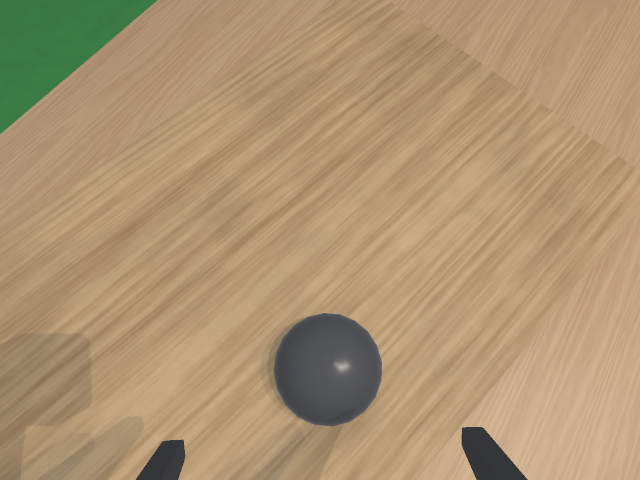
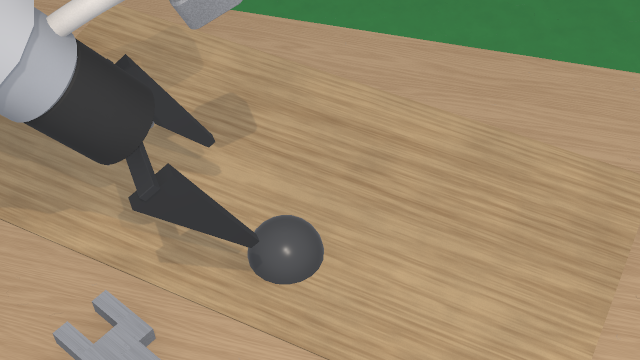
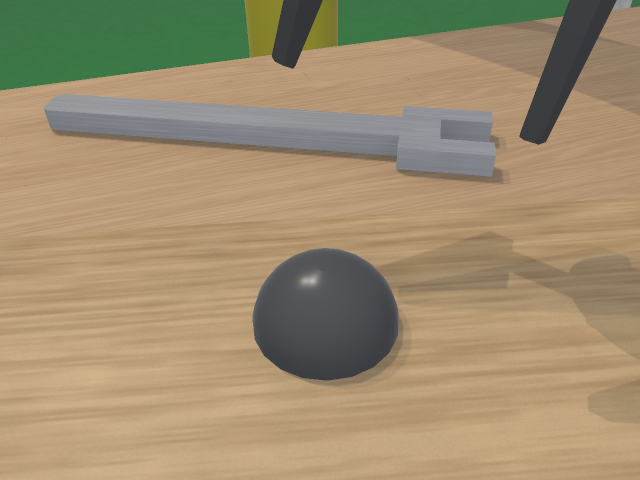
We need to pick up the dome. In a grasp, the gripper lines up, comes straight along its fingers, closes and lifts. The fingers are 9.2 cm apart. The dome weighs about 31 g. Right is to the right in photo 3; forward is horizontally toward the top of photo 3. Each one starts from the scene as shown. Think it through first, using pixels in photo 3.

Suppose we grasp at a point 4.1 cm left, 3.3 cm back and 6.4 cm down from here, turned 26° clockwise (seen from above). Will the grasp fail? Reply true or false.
Open fingertips: (236, 231) and (337, 394)
Their height above the table: 2.1 cm
Way in: clear.
The fingers overlap it by 1.1 cm from their tips.
They meet a corner or a slope.
That's too steep for friction to hold.
Answer: true

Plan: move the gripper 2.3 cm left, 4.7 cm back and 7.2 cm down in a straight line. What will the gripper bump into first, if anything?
Path of the gripper's tip: (392, 98) to (328, 344)
Height above the table: 8.4 cm to 1.3 cm
Nothing is in the way.
Answer: Nothing
